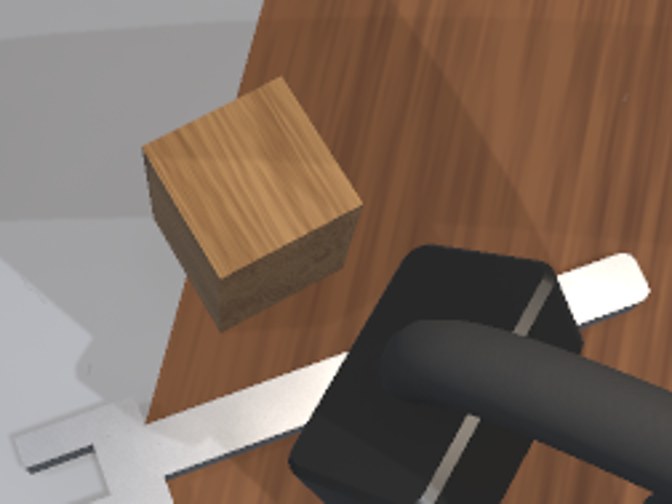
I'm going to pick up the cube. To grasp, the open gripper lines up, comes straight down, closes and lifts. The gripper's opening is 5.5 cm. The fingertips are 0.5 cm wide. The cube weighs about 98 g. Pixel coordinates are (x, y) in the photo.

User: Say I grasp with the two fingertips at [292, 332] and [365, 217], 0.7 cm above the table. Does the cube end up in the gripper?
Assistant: No.
